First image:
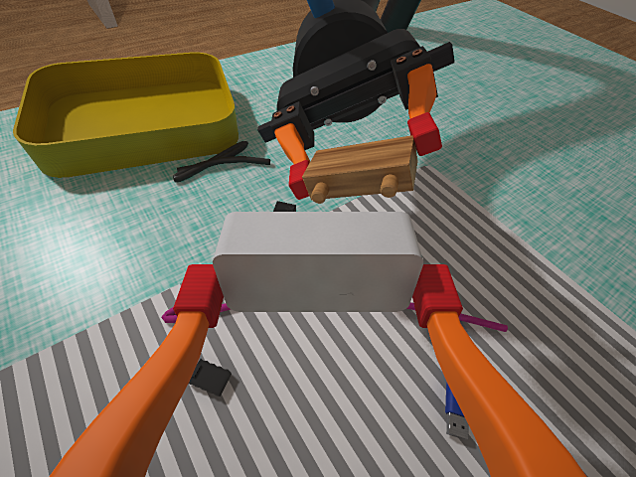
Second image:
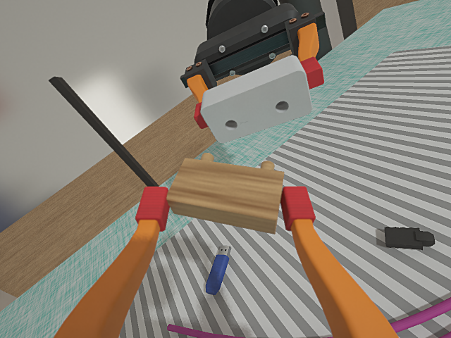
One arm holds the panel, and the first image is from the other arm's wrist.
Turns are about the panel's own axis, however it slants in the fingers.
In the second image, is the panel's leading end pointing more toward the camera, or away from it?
Away
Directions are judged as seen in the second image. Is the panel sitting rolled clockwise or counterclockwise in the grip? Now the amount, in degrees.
Counterclockwise, 6°
